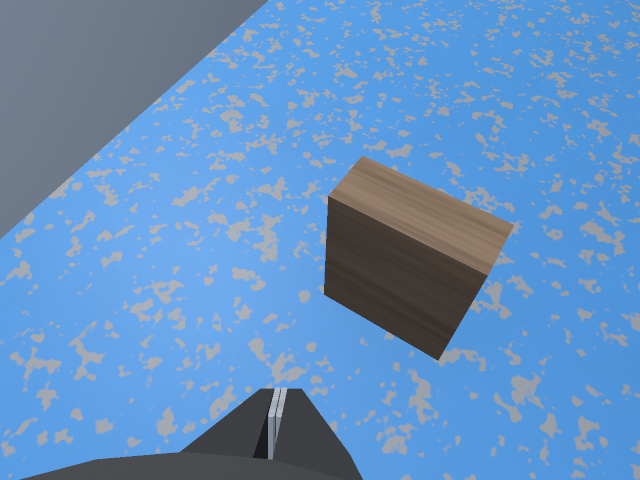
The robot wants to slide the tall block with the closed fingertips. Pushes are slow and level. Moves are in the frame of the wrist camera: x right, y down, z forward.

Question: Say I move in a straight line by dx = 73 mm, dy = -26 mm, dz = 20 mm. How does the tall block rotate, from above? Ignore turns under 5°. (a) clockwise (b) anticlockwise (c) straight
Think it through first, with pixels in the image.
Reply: The push goes from [281, 411] to [486, 318].
In the image, it goes mostly right.
The center of mass is at [403, 265]. Projected to the push's height, it's at [395, 290].
The push's line passes below the center of mass.
Pushing right, below the center of mass, turns it counterclockwise.
Answer: b

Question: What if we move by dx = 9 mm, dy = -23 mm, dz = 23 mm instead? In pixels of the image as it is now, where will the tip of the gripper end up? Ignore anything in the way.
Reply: [310, 327]

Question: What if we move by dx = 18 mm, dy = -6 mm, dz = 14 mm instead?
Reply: [334, 381]
